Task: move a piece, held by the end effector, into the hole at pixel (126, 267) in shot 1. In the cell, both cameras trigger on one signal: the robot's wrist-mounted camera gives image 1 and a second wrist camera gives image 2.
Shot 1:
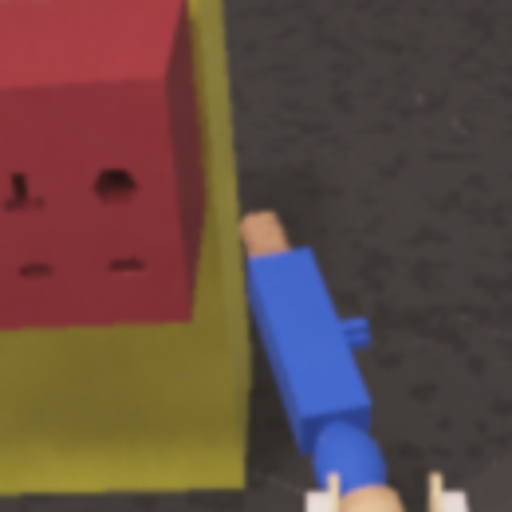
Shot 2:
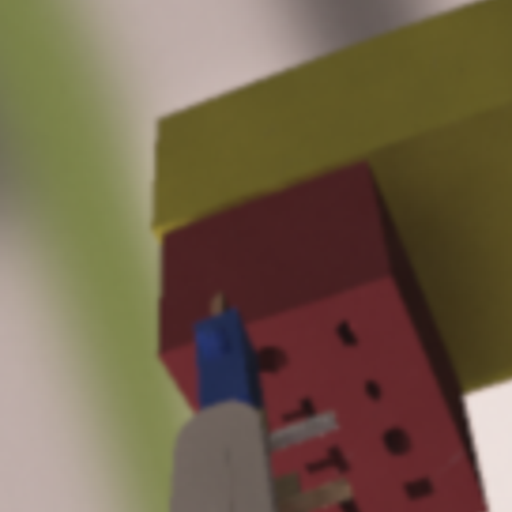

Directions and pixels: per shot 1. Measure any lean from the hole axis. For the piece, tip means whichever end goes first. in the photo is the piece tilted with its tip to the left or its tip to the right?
left
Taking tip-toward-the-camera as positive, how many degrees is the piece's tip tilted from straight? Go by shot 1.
5 degrees
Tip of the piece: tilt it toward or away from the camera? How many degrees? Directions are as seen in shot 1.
Away, 5°
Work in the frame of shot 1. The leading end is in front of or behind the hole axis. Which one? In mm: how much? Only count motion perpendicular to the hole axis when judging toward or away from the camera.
18.2 mm in front
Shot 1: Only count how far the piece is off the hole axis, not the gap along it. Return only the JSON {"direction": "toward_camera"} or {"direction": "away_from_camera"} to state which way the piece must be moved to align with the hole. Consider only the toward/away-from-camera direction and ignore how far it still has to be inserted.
{"direction": "away_from_camera"}
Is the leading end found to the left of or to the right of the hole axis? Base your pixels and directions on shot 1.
right
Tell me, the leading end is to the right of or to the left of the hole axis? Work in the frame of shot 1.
right
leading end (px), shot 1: [259, 219]
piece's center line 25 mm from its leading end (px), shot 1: [303, 341]
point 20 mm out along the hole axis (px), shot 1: [110, 346]
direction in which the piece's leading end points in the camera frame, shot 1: [-0.25, -0.75, 0.61]
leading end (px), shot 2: [222, 309]
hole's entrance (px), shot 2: [346, 334]
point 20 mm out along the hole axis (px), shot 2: [357, 415]
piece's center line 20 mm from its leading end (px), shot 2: [228, 362]
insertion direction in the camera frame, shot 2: [0.01, -0.70, 0.72]
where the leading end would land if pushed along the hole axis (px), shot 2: [221, 269]
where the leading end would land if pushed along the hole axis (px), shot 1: [261, 182]
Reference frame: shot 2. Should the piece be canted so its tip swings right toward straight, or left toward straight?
Right
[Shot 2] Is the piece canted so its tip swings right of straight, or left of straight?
Left
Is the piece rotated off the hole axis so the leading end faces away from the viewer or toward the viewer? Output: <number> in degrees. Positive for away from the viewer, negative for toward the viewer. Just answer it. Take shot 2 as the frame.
16
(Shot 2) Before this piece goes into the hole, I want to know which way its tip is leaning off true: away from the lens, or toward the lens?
Away from the lens
